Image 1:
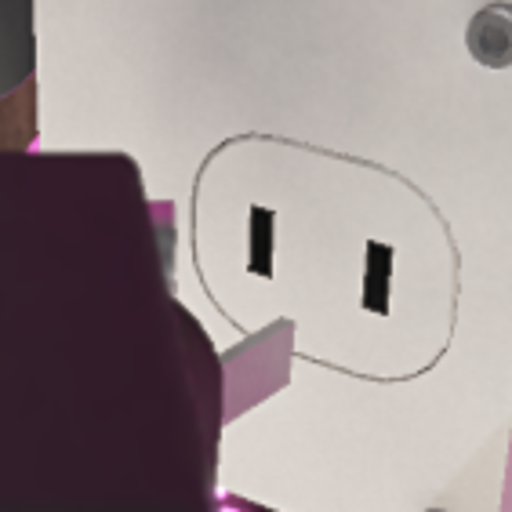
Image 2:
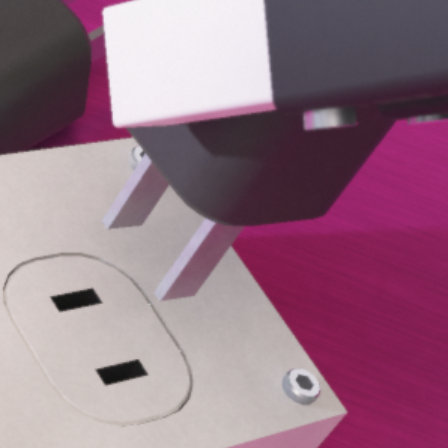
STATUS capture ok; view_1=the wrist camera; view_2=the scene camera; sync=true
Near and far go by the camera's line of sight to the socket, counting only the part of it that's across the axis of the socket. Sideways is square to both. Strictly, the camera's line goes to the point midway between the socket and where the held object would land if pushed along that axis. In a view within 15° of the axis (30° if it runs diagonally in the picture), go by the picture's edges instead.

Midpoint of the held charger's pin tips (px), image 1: [228, 327]
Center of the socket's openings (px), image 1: [318, 259]
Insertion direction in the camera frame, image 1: [0.62, -0.48, 0.61]
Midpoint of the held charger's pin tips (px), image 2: [146, 260]
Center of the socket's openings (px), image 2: [98, 335]
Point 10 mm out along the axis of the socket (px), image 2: [128, 289]
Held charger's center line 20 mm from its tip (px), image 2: [223, 147]
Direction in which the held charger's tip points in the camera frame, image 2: [-0.44, 0.67, 0.60]
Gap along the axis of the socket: 16 mm
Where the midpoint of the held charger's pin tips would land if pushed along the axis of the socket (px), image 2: [99, 333]
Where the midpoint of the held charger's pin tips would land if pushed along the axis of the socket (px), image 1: [315, 256]
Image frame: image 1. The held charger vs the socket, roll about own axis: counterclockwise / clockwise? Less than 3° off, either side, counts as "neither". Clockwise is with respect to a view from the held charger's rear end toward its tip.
neither
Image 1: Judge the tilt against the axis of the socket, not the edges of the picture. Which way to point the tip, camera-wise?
Toward the camera.
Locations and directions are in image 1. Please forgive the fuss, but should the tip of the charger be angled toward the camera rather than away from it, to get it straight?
Yes
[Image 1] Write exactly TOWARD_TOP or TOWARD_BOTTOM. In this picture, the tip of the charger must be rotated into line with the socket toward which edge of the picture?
TOWARD_TOP
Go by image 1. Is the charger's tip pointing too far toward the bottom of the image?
Yes
